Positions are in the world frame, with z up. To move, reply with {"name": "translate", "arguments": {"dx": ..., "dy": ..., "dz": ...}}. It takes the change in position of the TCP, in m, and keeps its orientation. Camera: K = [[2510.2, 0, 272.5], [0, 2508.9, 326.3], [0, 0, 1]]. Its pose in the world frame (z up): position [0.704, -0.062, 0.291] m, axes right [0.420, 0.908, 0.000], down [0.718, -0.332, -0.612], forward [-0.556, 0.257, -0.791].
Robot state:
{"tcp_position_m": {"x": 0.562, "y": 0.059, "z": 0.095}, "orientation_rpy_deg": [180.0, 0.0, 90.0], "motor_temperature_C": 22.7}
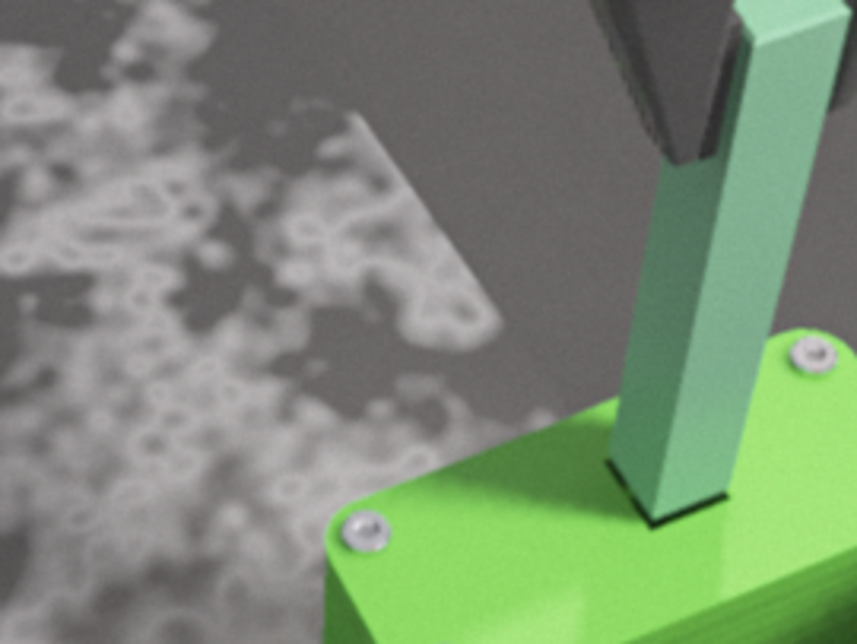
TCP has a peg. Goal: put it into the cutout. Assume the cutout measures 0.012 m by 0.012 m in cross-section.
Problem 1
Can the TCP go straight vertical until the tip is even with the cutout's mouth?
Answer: {"name": "translate", "arguments": {"dx": 0.000, "dy": 0.000, "dz": -0.001}}
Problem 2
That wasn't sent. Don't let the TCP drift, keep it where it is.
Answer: {"name": "translate", "arguments": {"dx": 0.000, "dy": 0.000, "dz": 0.000}}
